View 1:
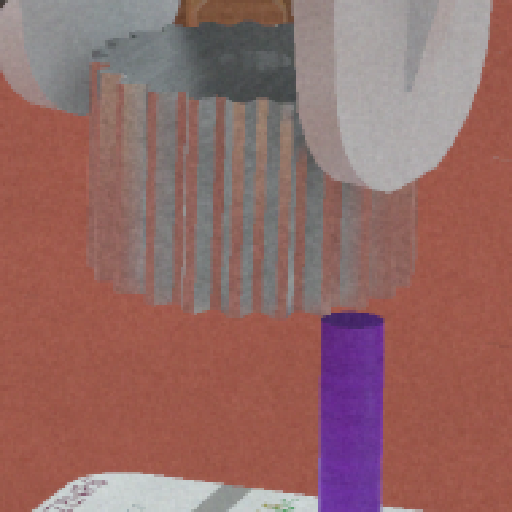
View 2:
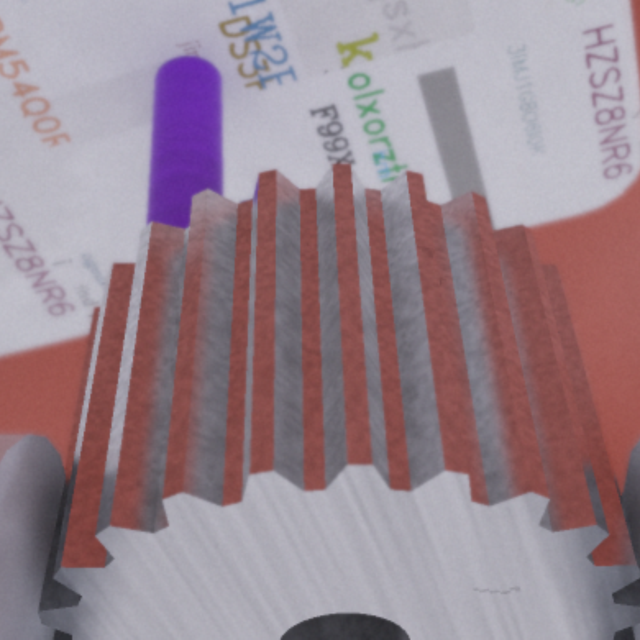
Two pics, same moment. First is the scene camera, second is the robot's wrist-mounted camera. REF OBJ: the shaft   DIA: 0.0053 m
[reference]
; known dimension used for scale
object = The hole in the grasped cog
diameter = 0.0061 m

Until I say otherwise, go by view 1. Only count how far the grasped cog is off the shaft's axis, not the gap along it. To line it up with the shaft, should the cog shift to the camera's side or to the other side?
the camera's side
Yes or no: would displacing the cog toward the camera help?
Yes
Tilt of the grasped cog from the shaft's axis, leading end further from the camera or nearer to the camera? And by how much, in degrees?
Further, 4 degrees
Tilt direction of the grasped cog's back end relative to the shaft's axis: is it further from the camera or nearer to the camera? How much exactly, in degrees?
Nearer, 4 degrees
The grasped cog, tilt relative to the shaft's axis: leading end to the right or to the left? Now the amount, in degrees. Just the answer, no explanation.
Left, 1 degree
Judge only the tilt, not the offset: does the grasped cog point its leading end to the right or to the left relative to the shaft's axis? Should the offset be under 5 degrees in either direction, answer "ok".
ok
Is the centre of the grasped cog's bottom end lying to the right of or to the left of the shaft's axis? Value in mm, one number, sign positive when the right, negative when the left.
-9
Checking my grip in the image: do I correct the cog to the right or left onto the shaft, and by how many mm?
Right, 9 mm
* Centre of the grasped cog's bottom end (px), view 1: (250, 264)
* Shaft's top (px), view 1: (352, 319)
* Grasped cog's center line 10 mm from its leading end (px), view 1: (253, 150)
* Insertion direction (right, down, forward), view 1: [0.00, 0.99, 0.15]
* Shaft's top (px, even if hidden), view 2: (182, 329)
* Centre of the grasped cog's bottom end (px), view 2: (331, 346)
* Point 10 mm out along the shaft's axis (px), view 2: (179, 473)
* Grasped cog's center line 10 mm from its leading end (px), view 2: (338, 497)
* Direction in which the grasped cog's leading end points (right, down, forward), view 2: [-0.02, -0.62, 0.78]
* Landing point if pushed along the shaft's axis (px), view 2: (326, 297)
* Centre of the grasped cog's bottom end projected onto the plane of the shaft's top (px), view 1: (249, 307)
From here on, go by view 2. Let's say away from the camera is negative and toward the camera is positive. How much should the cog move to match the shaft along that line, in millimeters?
-2 mm
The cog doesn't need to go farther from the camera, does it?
Yes, it does.
